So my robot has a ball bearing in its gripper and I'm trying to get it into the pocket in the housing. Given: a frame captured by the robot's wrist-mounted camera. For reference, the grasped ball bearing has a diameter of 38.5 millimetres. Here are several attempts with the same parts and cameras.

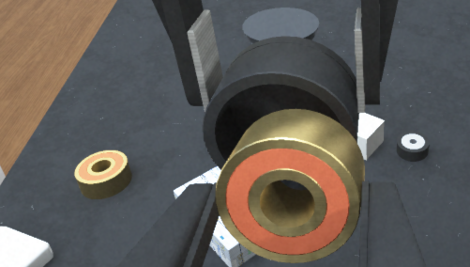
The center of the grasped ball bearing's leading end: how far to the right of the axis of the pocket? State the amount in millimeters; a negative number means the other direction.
8
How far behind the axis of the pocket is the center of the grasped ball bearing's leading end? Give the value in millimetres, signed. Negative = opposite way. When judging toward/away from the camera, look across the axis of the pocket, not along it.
2
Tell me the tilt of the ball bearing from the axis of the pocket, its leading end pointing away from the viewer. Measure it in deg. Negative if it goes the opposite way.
8
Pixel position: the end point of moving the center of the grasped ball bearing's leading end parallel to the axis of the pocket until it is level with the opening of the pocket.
[303, 151]
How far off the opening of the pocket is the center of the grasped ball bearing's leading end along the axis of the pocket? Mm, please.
8 mm

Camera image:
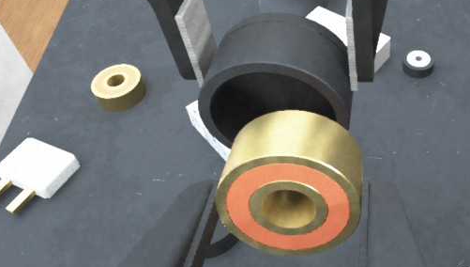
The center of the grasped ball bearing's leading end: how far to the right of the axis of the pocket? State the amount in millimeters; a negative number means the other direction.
10
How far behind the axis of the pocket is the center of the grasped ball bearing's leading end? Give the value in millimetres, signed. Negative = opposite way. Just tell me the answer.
0
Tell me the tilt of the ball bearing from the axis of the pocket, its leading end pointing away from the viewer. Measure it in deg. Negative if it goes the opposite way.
10
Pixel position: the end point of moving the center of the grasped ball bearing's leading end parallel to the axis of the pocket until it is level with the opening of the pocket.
[304, 125]
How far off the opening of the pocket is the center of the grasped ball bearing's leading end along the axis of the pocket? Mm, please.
14 mm

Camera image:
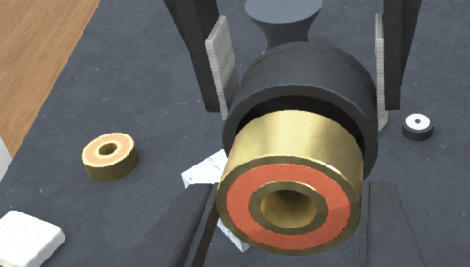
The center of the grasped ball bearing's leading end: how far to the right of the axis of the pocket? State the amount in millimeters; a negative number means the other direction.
0
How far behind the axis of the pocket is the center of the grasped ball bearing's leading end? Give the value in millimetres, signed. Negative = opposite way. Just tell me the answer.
0
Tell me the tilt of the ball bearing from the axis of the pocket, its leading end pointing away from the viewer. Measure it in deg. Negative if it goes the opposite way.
0
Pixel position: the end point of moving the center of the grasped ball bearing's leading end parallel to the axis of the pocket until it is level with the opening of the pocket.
[300, 147]
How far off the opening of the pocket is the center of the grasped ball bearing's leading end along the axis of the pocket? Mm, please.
6 mm
